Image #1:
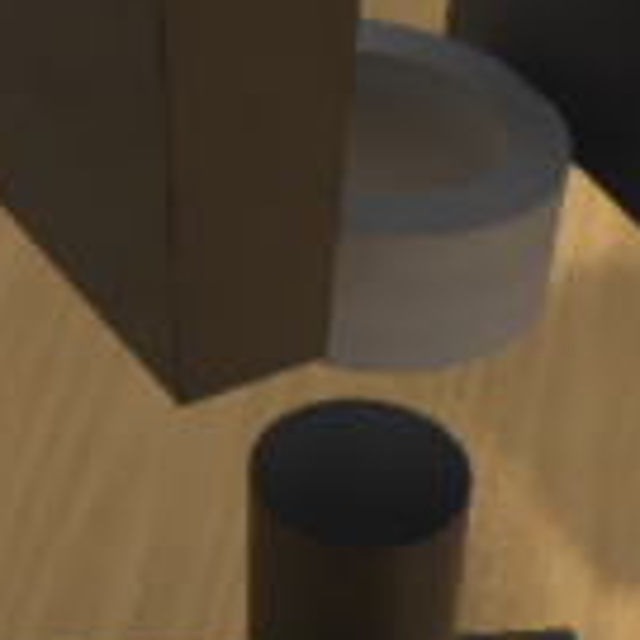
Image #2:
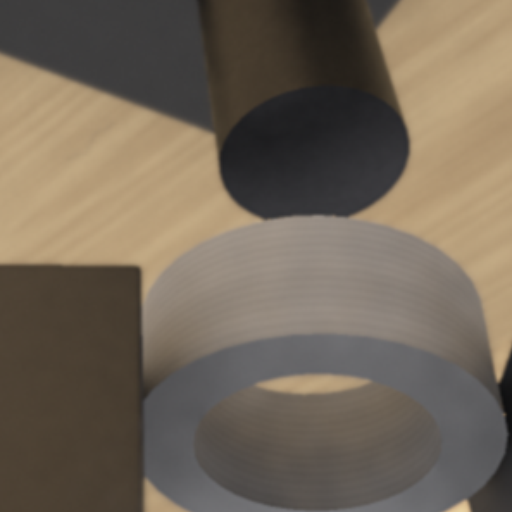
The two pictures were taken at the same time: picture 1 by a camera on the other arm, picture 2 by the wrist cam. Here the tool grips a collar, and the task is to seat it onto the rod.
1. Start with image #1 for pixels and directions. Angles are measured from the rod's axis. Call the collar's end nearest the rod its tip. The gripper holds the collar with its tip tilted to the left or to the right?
The tip is tilted to the left.
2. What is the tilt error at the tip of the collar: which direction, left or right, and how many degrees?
Left, 3.7°
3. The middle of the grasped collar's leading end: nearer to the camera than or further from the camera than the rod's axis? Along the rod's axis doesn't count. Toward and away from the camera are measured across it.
Further
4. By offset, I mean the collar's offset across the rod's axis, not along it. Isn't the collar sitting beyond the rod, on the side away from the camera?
Yes
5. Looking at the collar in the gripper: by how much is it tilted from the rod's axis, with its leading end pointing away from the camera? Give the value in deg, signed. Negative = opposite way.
-4.6
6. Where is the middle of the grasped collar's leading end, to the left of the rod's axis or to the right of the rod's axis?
Left
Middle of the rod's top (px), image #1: [360, 472]
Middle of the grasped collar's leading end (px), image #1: [357, 262]
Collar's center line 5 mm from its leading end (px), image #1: [367, 177]
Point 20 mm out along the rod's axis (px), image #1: [378, 160]
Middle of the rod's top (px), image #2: [314, 159]
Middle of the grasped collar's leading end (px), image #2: [309, 328]
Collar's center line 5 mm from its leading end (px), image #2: [313, 398]
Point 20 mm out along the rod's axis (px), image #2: [372, 419]
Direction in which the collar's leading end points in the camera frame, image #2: [0.04, -0.67, 0.74]
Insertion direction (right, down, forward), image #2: [-0.06, -0.65, 0.76]
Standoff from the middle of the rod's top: 11 mm
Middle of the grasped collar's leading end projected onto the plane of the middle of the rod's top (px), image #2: [285, 197]
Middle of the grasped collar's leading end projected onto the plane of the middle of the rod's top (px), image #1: [348, 427]
